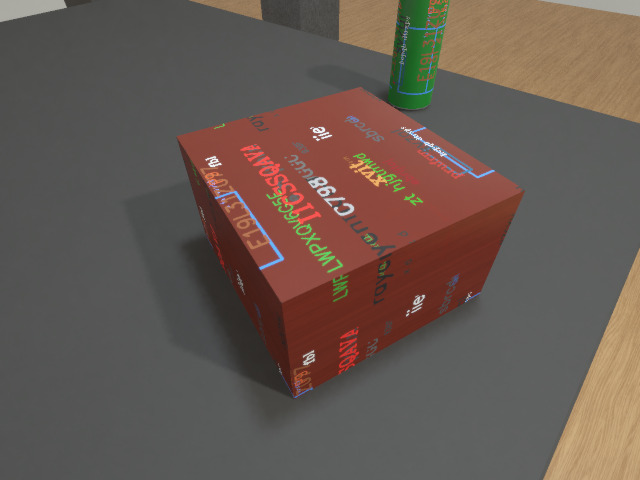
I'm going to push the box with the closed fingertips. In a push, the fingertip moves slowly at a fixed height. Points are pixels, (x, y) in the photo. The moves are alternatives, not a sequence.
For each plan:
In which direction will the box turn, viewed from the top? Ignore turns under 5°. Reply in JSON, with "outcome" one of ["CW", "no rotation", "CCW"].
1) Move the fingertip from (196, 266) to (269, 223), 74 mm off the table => {"outcome": "no rotation"}
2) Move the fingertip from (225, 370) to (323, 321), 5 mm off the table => {"outcome": "CCW"}
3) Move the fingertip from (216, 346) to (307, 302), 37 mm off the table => {"outcome": "CCW"}
